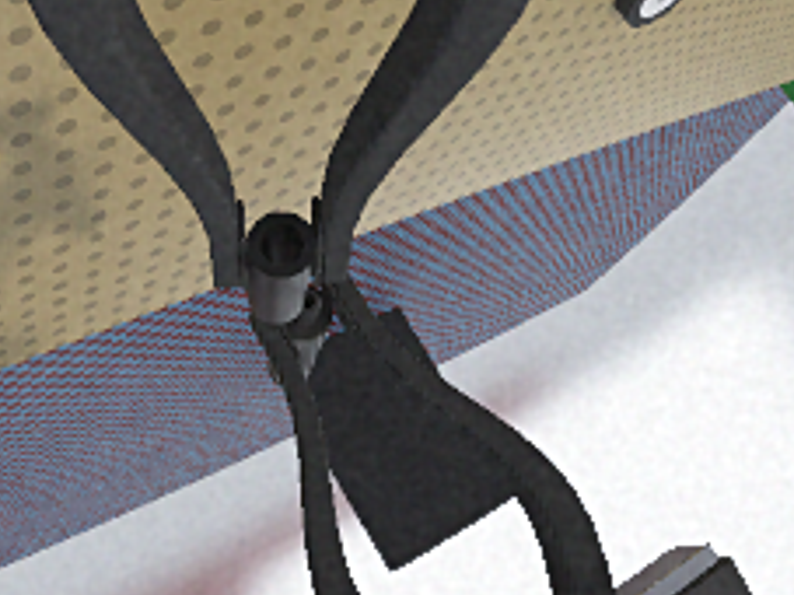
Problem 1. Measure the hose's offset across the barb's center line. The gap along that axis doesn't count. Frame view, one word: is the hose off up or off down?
down

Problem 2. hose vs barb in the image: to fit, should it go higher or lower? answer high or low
high

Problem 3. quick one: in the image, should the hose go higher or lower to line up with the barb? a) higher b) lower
a

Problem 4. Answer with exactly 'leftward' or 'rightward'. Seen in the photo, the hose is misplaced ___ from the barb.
leftward

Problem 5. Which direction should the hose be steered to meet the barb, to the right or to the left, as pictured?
It should be steered to the right.

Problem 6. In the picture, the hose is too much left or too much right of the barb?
Too much left
